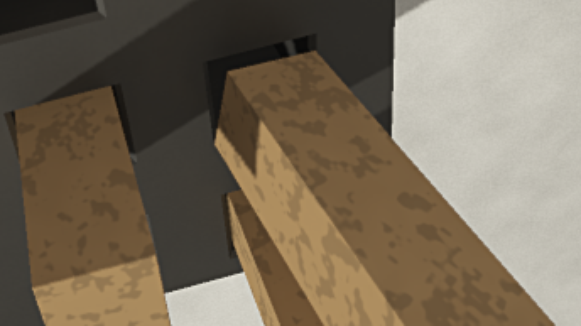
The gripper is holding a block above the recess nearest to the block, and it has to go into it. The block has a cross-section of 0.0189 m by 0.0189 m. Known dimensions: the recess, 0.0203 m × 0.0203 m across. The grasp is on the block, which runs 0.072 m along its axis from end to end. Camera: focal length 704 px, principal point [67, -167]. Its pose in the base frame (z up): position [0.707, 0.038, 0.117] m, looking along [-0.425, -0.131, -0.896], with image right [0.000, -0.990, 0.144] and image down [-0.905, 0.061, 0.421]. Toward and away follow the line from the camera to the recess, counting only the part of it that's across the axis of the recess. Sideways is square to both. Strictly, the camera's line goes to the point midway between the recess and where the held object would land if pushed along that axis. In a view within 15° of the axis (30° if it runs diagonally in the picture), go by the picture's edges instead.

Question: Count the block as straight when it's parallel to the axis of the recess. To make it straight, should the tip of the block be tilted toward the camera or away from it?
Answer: The tip should be tilted 5.9° away from the camera.

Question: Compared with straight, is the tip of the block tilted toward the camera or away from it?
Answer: The tip is tilted 5.9° toward the camera.

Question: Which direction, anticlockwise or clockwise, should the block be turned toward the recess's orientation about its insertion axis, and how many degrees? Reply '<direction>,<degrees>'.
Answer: anticlockwise,12.1

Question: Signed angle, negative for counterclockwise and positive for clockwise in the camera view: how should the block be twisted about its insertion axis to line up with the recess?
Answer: -12.1°

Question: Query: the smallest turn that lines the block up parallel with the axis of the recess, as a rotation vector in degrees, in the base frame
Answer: [-10, 2, 0]

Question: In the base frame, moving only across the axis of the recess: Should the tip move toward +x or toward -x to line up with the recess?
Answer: -x

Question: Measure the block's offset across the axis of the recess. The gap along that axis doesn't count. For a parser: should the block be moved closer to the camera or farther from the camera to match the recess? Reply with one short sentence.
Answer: It should be moved farther from the camera.

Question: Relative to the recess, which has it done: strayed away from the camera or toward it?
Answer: toward

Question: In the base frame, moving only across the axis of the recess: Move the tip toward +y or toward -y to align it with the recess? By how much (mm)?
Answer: -y, 1.2 mm

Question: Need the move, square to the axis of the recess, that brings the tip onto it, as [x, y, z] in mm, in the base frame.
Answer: [-1.3, -1.2, 0.0]

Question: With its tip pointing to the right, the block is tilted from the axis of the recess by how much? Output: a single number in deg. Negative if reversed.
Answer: -7.8

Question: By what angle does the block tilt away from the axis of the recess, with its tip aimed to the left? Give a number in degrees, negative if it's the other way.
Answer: 7.8

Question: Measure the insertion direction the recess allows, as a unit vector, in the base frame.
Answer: [0.00, 0.00, -1.00]

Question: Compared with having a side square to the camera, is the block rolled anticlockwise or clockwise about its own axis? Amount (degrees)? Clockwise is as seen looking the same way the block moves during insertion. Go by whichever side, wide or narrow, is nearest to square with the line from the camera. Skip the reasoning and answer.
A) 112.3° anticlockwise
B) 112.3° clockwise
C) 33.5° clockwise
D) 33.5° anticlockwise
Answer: C
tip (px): [264, 97]
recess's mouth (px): [263, 90]
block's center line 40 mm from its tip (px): [414, 304]
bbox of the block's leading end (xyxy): [214, 50, 314, 143]
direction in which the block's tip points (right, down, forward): [-0.31, -0.43, 0.85]
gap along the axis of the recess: 3.0 mm
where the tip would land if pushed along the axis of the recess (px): [258, 85]
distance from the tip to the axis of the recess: 1.8 mm
